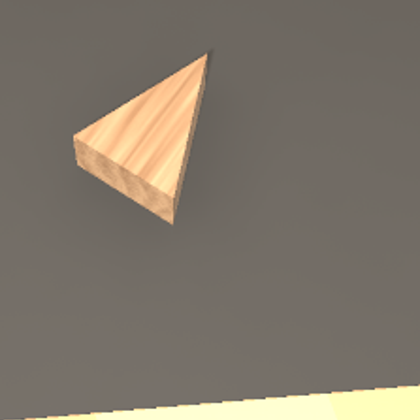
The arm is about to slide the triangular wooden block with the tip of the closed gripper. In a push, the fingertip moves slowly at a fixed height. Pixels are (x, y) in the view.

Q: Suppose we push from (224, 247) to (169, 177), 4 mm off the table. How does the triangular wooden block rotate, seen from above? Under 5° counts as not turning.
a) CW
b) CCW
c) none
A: a
